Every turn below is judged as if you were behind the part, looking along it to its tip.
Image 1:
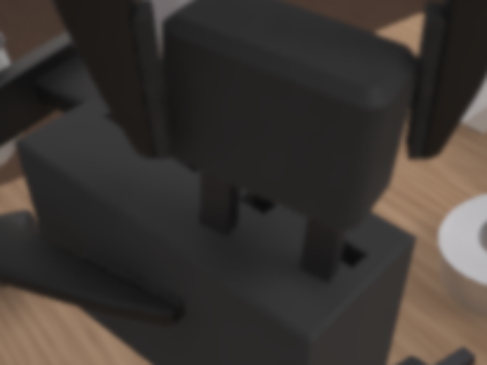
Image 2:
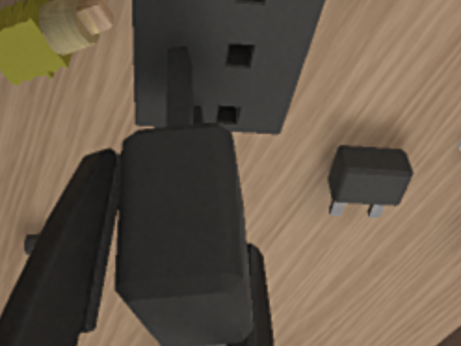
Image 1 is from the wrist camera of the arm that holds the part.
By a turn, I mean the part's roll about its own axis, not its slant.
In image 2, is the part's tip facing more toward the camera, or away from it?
away

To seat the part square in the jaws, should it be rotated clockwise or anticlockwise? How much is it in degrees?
28° anticlockwise
